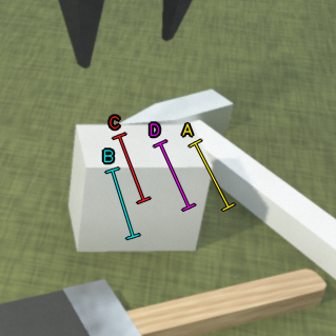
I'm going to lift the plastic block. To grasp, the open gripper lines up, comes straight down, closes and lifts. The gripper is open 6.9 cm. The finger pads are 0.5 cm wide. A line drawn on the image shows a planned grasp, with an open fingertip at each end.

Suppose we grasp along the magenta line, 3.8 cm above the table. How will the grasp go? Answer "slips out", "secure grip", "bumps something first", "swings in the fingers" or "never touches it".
secure grip
